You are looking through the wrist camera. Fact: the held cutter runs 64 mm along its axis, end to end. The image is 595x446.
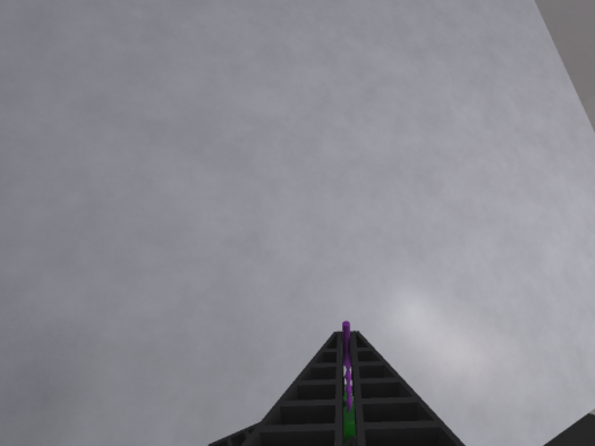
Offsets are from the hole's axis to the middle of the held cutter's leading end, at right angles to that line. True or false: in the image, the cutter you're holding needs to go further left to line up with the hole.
True
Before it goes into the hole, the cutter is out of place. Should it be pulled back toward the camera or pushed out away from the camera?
Pushed out
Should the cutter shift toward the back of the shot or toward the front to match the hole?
Toward the back
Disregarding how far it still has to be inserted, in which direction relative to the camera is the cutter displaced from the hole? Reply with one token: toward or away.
toward
